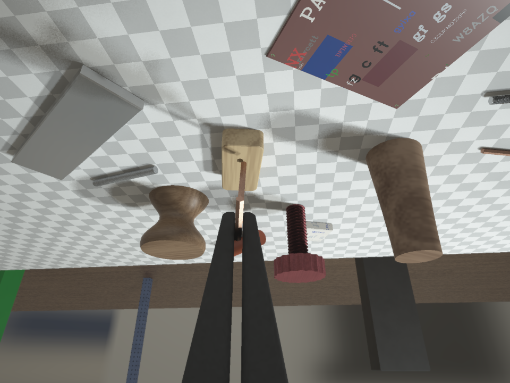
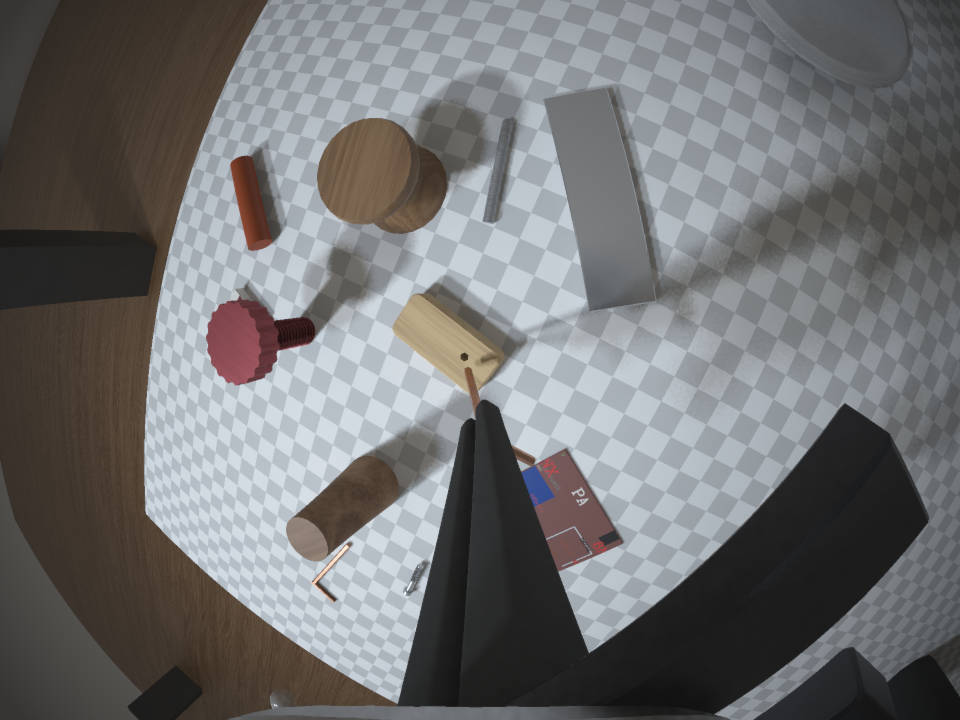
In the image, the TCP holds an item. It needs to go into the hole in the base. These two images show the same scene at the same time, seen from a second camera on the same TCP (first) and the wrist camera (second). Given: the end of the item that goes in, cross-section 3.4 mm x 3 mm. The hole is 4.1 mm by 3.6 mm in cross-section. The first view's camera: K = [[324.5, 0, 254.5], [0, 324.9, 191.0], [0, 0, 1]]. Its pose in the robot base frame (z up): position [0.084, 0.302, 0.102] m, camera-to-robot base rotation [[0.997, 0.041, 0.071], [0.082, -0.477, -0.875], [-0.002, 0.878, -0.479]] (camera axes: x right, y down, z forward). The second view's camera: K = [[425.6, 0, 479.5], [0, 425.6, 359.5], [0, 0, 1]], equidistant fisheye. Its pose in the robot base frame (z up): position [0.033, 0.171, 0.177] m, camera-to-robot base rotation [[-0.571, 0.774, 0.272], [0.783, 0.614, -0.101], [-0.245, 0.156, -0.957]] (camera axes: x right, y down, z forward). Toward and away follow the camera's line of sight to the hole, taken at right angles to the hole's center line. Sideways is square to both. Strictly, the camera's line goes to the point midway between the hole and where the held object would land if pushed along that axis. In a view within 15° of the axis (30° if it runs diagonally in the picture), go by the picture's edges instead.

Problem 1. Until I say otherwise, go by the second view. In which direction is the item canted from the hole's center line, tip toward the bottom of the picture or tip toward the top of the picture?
Up
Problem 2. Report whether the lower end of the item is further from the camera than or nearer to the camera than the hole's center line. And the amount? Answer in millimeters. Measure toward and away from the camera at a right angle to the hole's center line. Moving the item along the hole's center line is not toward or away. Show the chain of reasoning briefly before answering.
The second view: tip at (467, 370), hole at (464, 356)
The first view: tip at (243, 163), hole at (239, 160)
Let g be the gap along the axis, d the offset away from the second view's camera, and s the offset downward in the second view
s ≈ 5.8 mm
In the second view it looks 1.4 mm out along the axis: 0.32 g + 0.95 d - 0.05 s = 1.4
In the first view it looks 1.6 mm out along the axis: 0.83 g + 0.22 d - 0.51 s = 1.6
Solving: g = 5.5 mm, d = -0.1 mm
=> Nearer, 0.1 mm
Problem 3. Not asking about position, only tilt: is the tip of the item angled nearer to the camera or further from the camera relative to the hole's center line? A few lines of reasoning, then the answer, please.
Tip at (467, 370)
30 mm back along its center line: (475, 400)
If it were straight, that would be at (445, 384)
The difference has a component of 15.1 px nearer to the camera
At about 2.52 px/mm, that's 15.1 / 2.52 = 6.0 mm
Its back end leans asin(6.0 / 30) = 12° that way, so its tip points further from the camera
=> Further
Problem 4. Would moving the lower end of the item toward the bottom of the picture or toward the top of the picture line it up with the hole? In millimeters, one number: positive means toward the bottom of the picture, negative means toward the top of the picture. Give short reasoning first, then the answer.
Tip at (467, 370), hole at (464, 356)
Gap along the axis ≈ 5.5 mm
Pushed straight in, it lands at (471, 367)
Its miss has a component of 13.0 px toward the bottom of the picture
Scale that way ≈ 2.24 px/mm
Offset = 13.0 / 2.24 = 5.8 mm
=> -5.8
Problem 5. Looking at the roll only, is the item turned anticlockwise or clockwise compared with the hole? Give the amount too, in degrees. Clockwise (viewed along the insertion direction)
Unclear from this view: probably between 21° clockwise and 11° anticlockwise. I'd look again from closer, or from another side.
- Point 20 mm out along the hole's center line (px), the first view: (239, 191)
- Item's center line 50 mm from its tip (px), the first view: (238, 225)
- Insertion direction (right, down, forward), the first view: [0.00, -0.88, 0.48]
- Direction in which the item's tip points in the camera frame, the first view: [0.02, -0.60, 0.80]
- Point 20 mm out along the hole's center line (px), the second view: (450, 364)
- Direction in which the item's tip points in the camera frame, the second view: [-0.12, -0.35, 0.93]
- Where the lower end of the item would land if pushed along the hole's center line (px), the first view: (244, 155)
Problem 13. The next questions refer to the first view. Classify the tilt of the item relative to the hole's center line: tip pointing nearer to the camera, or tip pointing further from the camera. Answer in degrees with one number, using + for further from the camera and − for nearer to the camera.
24
